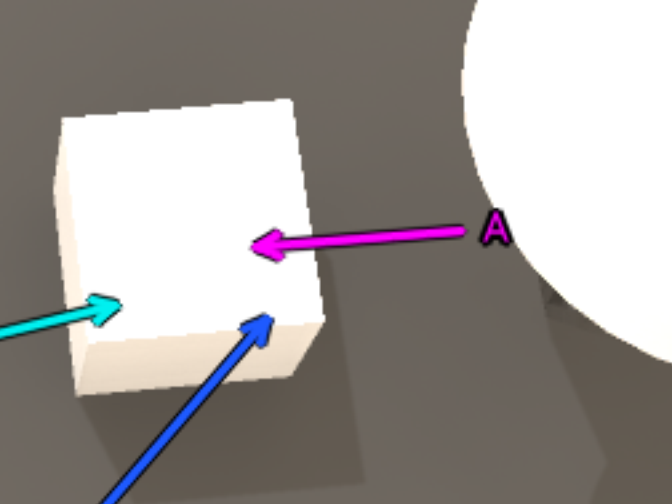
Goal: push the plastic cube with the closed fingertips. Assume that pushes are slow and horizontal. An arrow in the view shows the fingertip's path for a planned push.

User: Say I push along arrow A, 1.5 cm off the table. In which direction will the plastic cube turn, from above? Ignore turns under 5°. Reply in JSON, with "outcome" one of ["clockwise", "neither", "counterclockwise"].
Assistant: {"outcome": "neither"}
